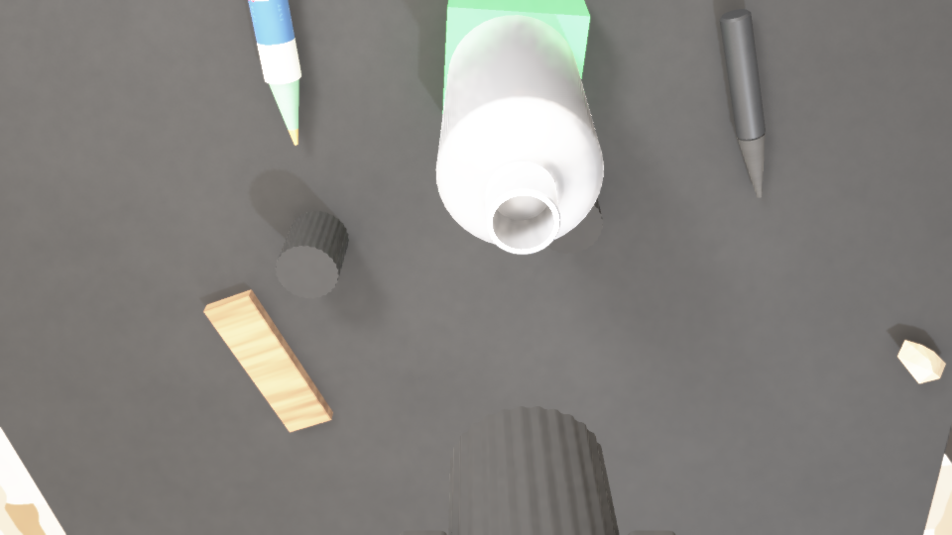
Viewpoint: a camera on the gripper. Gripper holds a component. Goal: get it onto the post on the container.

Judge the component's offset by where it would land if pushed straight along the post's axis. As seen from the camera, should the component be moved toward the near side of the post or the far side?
near
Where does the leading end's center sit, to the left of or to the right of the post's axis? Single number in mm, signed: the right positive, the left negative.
-2.7
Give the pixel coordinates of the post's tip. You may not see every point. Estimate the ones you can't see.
(523, 223)
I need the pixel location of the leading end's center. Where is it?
(526, 465)
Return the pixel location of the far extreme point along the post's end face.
(525, 253)
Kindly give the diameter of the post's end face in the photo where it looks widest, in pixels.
73 px
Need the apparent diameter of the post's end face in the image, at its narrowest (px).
63 px
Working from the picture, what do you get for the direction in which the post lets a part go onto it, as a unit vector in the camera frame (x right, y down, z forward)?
[0.02, -0.54, 0.84]
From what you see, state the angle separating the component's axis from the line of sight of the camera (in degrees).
44.3 degrees
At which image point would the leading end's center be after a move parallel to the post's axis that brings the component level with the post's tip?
(514, 229)
